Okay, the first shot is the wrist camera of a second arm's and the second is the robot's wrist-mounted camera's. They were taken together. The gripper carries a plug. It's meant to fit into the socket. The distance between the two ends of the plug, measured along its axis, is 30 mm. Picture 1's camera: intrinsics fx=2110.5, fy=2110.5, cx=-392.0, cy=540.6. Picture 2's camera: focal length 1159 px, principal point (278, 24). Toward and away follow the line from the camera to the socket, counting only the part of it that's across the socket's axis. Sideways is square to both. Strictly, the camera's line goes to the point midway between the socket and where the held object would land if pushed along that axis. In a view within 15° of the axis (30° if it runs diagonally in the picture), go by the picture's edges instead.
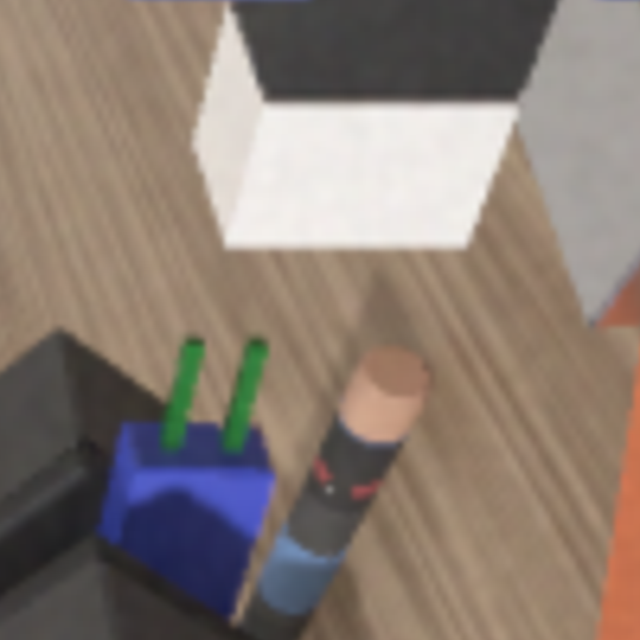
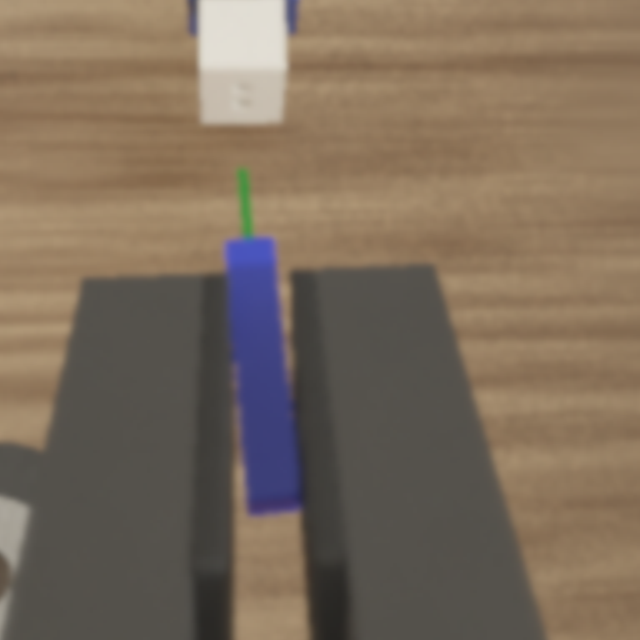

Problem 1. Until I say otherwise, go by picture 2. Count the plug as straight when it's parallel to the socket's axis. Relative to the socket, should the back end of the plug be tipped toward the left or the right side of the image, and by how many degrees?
Toward the left side, 4 degrees
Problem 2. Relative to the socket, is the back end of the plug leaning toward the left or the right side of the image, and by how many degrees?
Toward the right side, 4 degrees
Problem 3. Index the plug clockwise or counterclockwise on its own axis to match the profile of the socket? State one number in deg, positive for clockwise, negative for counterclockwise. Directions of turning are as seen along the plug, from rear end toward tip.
2
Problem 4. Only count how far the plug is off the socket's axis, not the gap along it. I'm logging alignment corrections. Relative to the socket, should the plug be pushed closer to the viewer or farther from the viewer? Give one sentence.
It should be pushed farther from the viewer.
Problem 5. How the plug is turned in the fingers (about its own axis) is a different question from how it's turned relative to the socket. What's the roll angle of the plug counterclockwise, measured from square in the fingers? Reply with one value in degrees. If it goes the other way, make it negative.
0
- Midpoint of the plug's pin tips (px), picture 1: (226, 341)
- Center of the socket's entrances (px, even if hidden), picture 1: (326, 192)
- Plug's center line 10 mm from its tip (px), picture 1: (191, 476)
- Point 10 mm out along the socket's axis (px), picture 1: (281, 337)
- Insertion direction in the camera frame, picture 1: [0.00, -0.68, -0.73]
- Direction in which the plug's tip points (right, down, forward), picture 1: [0.00, -0.73, -0.69]
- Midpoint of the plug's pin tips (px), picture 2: (242, 178)
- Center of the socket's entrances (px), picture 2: (242, 96)
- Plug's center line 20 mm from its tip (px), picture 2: (262, 386)
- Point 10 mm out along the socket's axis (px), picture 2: (244, 186)
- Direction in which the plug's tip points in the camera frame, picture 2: [-0.10, -0.85, 0.52]
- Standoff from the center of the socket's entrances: 10 mm
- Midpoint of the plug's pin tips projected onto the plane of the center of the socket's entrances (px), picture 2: (241, 83)
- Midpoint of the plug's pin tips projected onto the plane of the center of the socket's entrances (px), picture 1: (269, 190)
